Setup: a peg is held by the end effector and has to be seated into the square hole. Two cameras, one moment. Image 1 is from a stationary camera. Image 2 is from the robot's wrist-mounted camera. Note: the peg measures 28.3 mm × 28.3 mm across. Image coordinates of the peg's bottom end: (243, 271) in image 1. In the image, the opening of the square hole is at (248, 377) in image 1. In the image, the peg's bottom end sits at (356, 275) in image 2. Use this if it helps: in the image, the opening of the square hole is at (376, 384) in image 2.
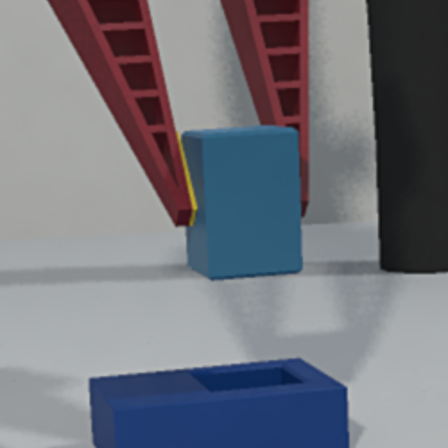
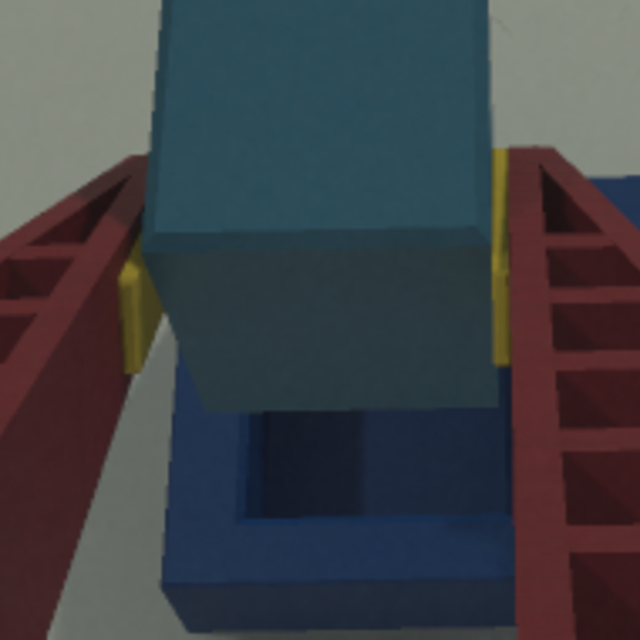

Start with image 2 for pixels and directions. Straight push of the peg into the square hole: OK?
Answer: Yes. It's lined up and straight, so guide it straight in.
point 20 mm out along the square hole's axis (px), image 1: (245, 312)
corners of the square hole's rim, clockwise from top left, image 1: (191, 372), (280, 364), (307, 381), (213, 391)
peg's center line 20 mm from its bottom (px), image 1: (240, 204)
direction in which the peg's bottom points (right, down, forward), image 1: [0.06, 0.97, 0.22]
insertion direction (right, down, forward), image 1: [0.06, 0.98, 0.21]
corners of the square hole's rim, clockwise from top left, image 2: (256, 266), (501, 261), (506, 511), (243, 516)
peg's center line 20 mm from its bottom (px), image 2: (340, 193)
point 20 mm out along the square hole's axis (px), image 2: (364, 322)
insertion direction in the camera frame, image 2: [0.03, 0.56, 0.83]
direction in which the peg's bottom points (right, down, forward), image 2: [0.03, 0.56, 0.83]
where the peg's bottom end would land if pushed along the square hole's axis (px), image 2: (377, 382)
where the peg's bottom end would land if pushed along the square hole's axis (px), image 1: (248, 377)
